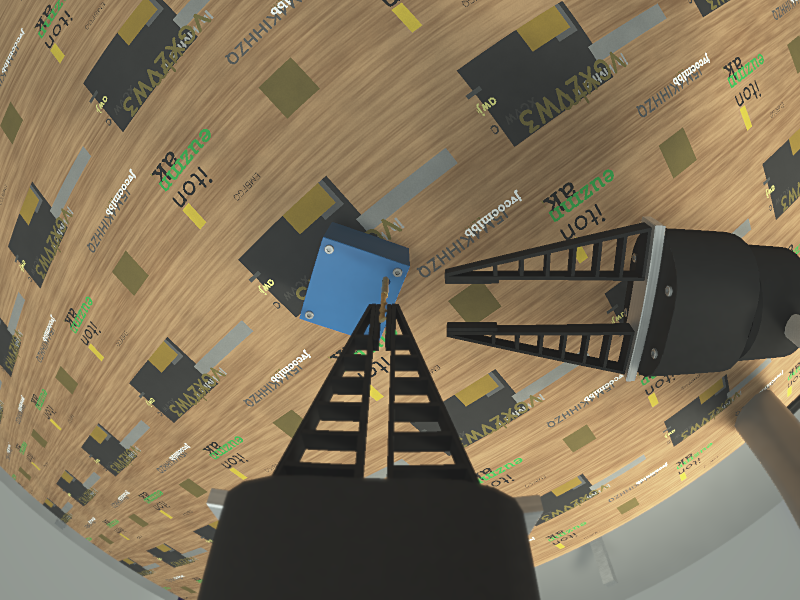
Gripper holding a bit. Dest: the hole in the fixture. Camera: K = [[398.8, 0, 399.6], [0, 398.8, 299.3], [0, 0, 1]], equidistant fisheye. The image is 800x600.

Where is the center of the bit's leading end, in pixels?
(385, 279)
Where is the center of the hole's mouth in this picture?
(386, 281)
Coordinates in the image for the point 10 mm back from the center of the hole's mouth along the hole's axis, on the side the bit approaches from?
(385, 289)
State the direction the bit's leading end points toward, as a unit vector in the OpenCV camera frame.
[-0.01, -0.36, 0.93]
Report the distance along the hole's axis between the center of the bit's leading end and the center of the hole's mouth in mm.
8.1 mm
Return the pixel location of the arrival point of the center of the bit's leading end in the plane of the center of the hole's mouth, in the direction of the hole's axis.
(386, 273)
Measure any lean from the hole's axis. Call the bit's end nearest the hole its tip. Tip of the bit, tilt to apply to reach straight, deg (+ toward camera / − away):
5°
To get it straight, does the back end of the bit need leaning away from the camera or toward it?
Away from the camera
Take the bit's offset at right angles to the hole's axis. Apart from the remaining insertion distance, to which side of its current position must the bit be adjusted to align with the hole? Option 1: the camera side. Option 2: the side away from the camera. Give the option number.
2
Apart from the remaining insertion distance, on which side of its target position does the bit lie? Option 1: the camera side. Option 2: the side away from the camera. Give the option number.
1
